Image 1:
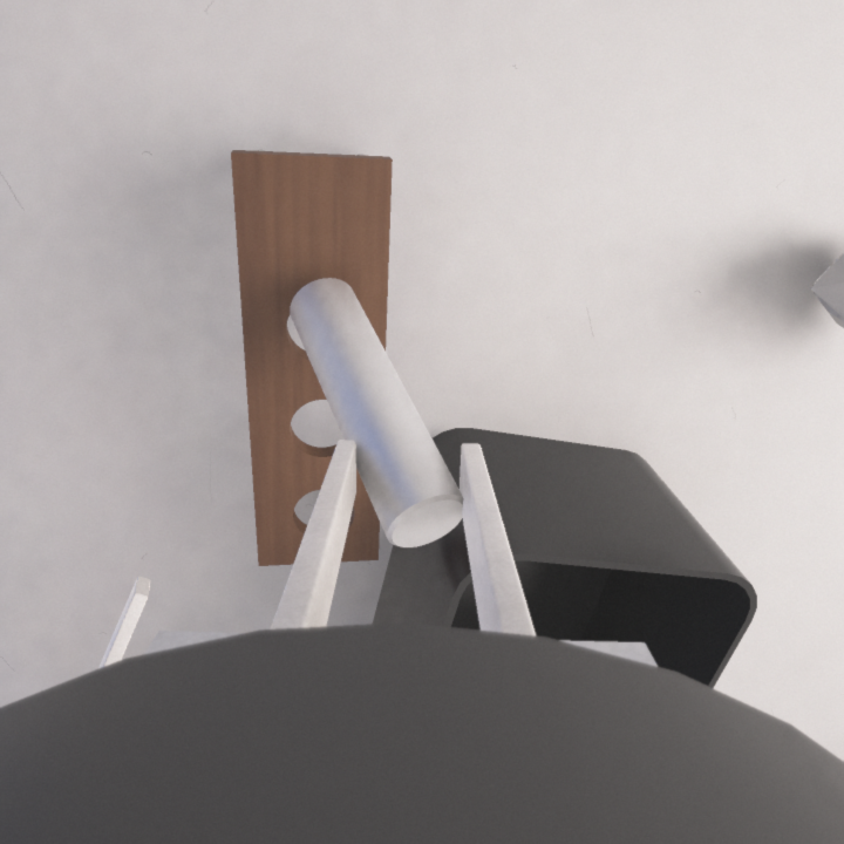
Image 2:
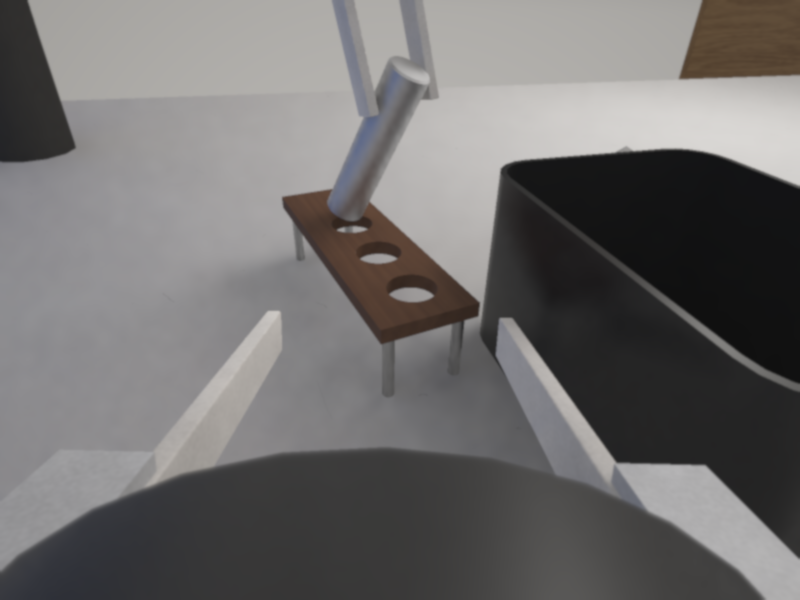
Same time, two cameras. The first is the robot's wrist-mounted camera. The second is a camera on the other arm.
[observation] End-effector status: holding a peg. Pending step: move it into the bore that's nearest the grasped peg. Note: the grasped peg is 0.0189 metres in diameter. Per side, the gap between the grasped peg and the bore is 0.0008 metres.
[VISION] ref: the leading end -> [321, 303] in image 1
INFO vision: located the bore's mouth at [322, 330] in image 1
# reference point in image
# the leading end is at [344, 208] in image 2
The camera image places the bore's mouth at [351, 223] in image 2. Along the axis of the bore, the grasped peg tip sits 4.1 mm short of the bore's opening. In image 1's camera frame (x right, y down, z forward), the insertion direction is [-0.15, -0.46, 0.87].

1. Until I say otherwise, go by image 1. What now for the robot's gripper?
Tilt the peg's rear end 15° to the left and 23° toward the viewer, pivoting on its leading end. Shift the peg 9.4 mm away from the viewer. Then slide it straight in.
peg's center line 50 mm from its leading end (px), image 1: [385, 434]
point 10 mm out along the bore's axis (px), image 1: [322, 342]
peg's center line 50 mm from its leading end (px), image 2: [384, 124]
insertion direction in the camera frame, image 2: [-0.01, 0.83, 0.55]
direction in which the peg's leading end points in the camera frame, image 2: [-0.42, 0.62, 0.66]
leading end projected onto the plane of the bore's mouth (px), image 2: [345, 216]
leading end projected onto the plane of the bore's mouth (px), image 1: [321, 299]
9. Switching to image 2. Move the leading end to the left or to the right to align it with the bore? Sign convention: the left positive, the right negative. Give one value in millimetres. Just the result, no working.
-3.2
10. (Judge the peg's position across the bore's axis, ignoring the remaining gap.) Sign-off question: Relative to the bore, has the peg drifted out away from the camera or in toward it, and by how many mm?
Out away from the camera, 8.8 mm
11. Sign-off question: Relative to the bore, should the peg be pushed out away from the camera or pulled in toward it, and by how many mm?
In toward the camera, 8.8 mm
